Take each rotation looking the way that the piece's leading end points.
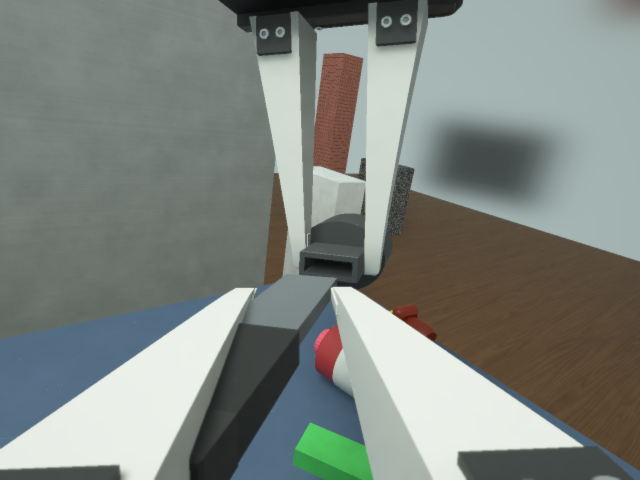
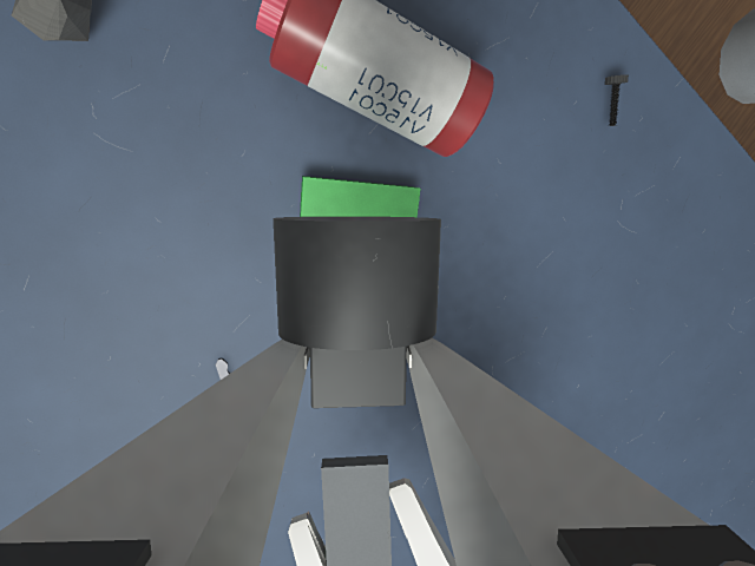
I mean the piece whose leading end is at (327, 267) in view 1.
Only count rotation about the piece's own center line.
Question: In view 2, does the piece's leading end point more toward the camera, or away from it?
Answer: away
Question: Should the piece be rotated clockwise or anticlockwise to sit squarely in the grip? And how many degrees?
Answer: clockwise, 2°
